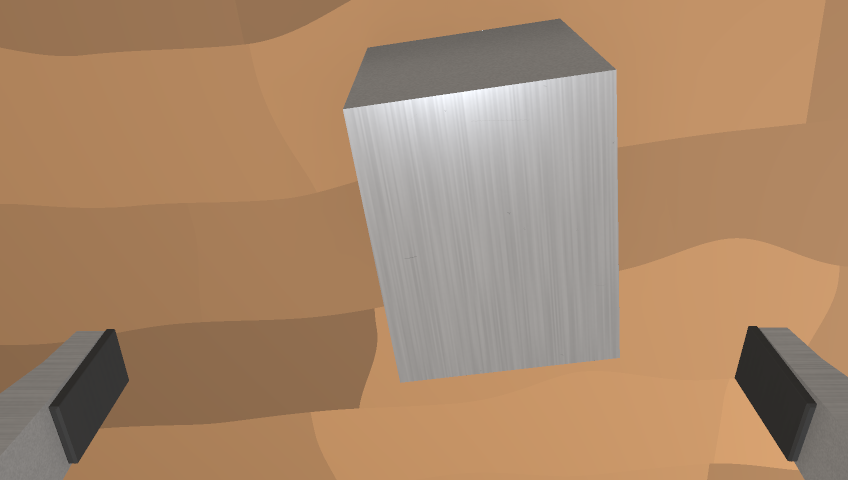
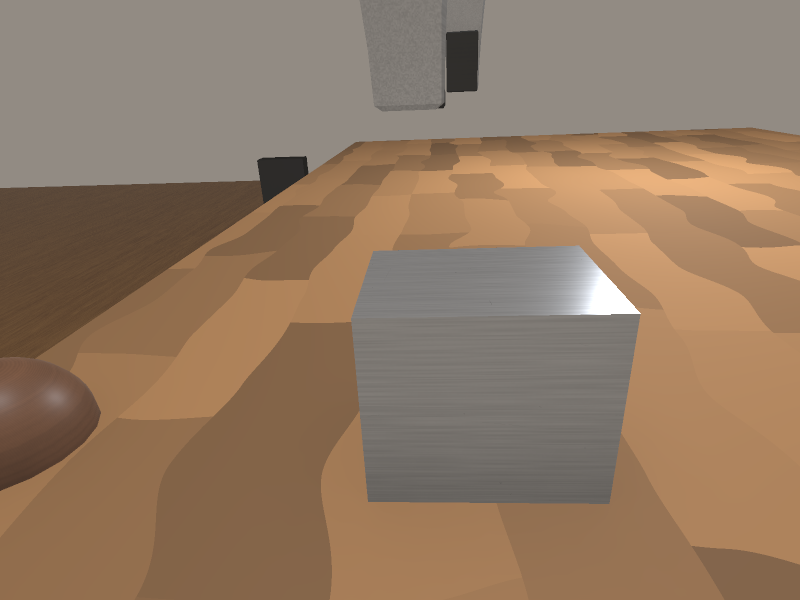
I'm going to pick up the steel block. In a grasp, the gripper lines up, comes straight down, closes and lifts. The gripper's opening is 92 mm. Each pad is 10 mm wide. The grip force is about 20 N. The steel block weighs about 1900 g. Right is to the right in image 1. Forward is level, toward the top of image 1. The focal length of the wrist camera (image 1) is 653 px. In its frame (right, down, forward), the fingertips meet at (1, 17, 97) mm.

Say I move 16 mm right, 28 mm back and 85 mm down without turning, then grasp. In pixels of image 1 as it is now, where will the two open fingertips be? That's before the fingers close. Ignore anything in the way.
(323, 247) and (647, 245)

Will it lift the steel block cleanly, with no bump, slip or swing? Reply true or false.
false

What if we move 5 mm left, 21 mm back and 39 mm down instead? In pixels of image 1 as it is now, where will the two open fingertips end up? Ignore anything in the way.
(194, 320) and (619, 318)

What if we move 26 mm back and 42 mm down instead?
(224, 331) and (635, 329)

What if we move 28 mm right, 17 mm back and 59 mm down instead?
(354, 260) and (737, 258)

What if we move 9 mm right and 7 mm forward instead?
(173, 318) and (811, 314)
